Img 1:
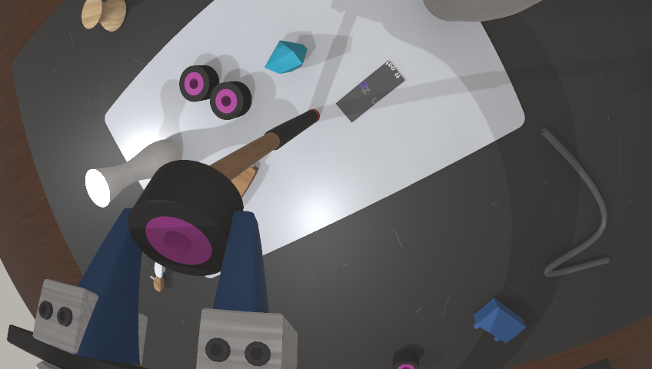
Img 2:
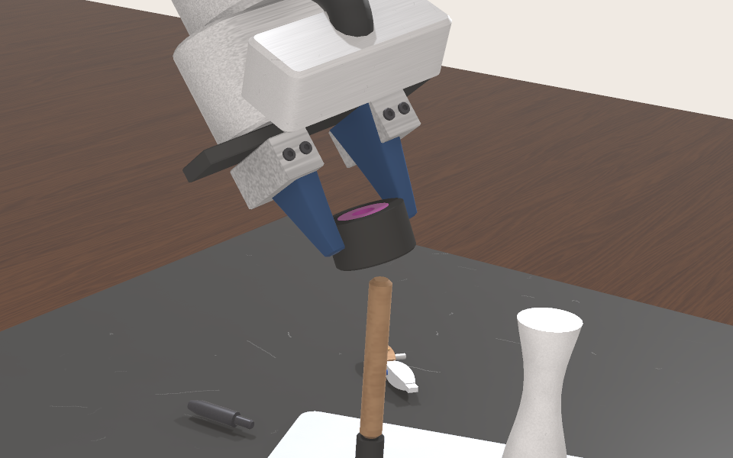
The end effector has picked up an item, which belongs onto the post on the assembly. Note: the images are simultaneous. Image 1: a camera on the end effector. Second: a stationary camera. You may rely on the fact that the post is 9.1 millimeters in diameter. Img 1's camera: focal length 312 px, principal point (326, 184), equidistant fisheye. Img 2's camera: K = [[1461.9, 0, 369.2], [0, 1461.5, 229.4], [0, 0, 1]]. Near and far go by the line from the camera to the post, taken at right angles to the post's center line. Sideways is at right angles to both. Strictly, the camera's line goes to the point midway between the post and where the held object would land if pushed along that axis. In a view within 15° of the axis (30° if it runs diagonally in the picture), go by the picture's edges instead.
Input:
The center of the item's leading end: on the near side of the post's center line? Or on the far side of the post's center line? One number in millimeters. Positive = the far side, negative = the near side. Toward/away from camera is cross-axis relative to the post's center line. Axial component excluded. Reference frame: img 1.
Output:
2.1
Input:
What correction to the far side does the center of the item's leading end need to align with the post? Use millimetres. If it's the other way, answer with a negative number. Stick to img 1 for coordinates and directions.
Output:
-2.1
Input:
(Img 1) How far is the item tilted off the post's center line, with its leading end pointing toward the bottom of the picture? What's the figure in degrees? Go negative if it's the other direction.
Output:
-21
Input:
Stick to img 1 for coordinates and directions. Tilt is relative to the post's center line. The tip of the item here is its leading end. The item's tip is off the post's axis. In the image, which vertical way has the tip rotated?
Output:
Up
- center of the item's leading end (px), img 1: (196, 199)
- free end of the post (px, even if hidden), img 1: (207, 181)
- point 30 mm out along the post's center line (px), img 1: (153, 218)
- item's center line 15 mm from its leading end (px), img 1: (181, 233)
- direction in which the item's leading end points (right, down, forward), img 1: [0.00, -0.62, 0.78]
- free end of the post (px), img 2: (380, 279)
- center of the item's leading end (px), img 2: (376, 256)
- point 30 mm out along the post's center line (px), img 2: (385, 205)
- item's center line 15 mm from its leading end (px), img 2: (365, 220)
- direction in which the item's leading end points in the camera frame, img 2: [0.28, 0.94, 0.19]
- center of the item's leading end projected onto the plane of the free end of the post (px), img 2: (375, 276)
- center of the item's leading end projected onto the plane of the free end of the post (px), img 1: (208, 191)
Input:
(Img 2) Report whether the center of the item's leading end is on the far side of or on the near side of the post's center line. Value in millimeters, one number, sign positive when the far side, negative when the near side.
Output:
2.7
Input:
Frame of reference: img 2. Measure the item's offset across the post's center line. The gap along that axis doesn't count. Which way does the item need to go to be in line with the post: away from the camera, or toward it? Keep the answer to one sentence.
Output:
It needs to go toward the camera.
